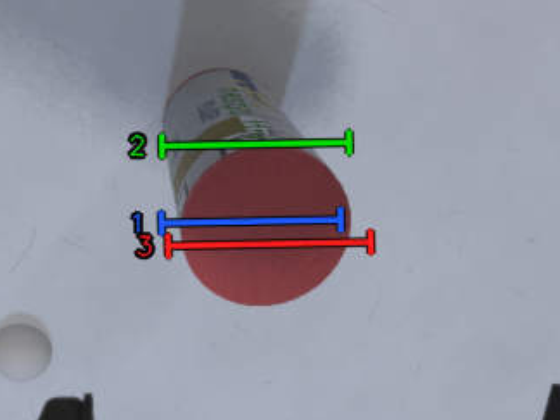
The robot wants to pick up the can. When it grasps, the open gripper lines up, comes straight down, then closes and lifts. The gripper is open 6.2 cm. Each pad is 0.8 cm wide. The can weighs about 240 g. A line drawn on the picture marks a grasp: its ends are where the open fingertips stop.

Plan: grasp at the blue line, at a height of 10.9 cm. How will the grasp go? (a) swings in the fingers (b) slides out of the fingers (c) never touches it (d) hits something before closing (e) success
e
